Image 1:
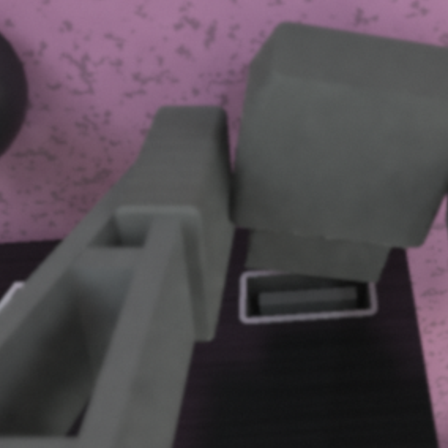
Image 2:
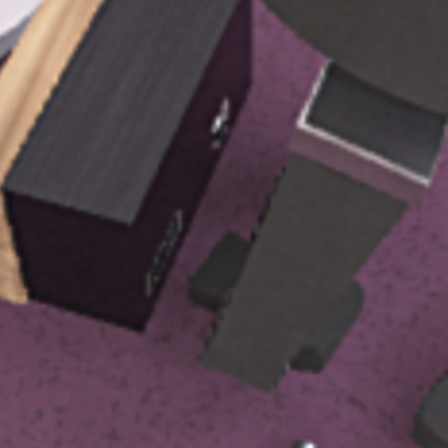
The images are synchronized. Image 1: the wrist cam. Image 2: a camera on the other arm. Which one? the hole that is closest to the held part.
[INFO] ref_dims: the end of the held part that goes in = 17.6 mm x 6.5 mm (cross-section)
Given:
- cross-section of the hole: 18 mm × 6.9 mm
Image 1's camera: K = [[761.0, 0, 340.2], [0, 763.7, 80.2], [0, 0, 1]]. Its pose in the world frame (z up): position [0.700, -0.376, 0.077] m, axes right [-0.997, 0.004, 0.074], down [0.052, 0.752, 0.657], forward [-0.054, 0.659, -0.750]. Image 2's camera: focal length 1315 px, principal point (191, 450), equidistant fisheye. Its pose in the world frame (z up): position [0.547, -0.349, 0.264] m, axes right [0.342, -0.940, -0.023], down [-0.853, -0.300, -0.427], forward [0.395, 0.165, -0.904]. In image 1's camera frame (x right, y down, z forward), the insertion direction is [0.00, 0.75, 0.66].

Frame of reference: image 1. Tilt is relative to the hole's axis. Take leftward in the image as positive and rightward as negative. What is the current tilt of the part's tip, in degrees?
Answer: 12°

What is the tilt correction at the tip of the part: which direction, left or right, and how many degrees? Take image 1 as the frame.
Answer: Right, 12°

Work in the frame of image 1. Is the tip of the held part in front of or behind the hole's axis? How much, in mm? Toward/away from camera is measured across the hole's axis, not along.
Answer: In front, 1.5 mm

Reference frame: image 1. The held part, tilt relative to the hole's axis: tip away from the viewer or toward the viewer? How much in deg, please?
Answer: Away, 1°

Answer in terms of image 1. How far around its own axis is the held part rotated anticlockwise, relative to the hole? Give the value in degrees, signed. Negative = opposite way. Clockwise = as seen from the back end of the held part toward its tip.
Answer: -4

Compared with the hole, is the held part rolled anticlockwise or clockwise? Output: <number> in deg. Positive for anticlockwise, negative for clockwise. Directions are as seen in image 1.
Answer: -4

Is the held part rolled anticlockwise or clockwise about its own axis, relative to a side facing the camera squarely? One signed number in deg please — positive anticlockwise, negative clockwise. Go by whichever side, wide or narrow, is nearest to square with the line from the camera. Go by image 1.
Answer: 12
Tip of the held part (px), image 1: (312, 255)
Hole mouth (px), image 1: (307, 292)
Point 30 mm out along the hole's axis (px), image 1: (299, 149)
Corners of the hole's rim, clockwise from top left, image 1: (246, 276), (367, 268), (372, 309), (245, 318)
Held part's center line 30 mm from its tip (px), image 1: (360, 93)
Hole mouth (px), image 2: (164, 251)
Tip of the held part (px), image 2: (207, 264)
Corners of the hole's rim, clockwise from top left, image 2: (177, 212), (178, 229), (150, 291), (149, 275)
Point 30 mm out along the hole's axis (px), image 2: (289, 288)
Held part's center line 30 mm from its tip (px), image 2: (324, 322)
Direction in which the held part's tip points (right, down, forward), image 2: [-0.85, -0.46, 0.26]
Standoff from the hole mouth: 10.8 mm
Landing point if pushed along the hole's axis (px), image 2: (162, 251)
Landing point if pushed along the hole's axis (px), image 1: (314, 301)
